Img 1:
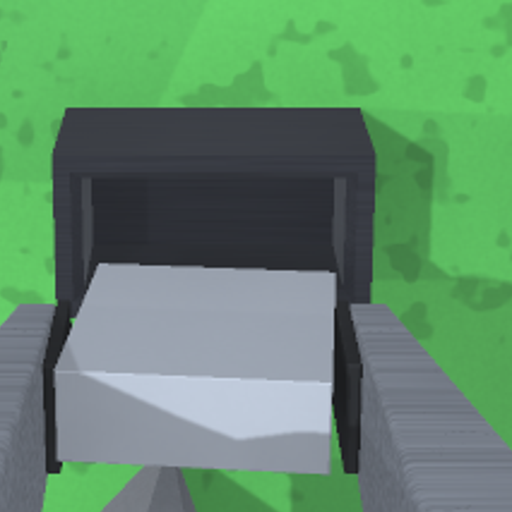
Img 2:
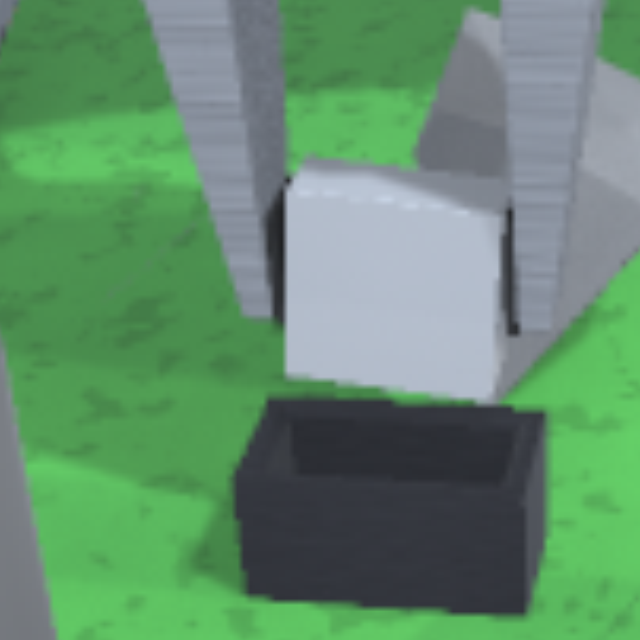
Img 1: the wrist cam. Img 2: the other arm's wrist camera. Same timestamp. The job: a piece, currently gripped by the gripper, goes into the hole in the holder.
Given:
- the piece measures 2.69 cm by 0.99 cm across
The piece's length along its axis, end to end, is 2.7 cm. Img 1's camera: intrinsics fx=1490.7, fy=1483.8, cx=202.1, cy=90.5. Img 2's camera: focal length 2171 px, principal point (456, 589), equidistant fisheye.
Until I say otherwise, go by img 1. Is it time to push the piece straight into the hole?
Not yet. Tilt the piece's back end 6 deg right, pivoting on its leading end. Shift the piece 0.53 cm closer to the camera. Then push it straight in.
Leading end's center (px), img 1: (216, 307)
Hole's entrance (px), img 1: (213, 238)
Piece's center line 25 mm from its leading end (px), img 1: (194, 412)
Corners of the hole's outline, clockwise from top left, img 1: (80, 181), (347, 181), (343, 293), (83, 293)
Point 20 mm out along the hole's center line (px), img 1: (215, 308)
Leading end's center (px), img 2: (394, 369)
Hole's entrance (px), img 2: (391, 443)
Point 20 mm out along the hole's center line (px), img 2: (382, 309)
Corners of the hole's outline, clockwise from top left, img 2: (288, 408), (518, 420), (501, 480), (262, 466)
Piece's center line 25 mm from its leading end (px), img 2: (401, 199)
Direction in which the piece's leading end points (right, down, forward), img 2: [-0.05, 0.79, 0.61]
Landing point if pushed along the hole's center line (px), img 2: (397, 421)
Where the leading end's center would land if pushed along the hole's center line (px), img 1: (215, 279)
